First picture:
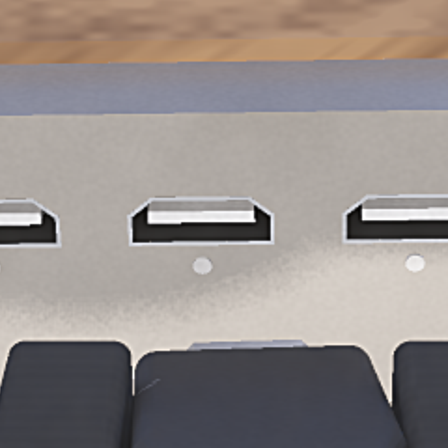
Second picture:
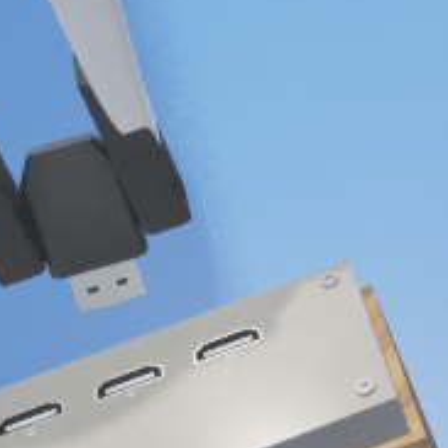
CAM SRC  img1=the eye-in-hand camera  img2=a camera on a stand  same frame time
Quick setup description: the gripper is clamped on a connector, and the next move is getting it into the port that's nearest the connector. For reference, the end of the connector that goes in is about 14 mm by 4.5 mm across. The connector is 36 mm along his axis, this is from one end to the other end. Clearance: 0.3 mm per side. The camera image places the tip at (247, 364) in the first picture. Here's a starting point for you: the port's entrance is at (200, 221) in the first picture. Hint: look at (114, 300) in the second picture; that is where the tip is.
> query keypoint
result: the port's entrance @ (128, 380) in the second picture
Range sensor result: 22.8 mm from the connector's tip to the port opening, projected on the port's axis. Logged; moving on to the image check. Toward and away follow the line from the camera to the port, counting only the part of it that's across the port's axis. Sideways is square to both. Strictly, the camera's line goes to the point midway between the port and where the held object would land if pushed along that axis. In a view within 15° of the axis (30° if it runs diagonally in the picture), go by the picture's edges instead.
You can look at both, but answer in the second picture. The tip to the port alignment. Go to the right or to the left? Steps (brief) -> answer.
Tip at (114, 300), port at (128, 380)
Gap along the axis ≈ 22.8 mm
Pushed straight in, it lands at (152, 374)
Its miss has a component of 23.4 px to the right
Scale that way ≈ 4.7 px/mm
Offset = 23.4 / 4.7 = 5.0 mm
Final answer: left
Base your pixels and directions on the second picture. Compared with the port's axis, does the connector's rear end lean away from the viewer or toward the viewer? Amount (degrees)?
away, 19°
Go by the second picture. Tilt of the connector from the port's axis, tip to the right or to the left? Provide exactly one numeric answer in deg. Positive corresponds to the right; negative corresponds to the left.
-8
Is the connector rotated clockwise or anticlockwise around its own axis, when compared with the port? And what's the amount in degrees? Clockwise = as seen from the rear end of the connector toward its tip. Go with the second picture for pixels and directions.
clockwise, 1°
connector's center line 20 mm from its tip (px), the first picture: (261, 441)
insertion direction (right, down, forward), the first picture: [0.01, -0.39, 0.92]
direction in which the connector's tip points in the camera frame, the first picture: [-0.07, -0.05, 1.00]
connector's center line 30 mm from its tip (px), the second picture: (68, 169)
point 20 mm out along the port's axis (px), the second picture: (94, 316)
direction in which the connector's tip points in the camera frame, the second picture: [0.21, 0.90, 0.38]
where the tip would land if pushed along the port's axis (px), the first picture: (250, 227)
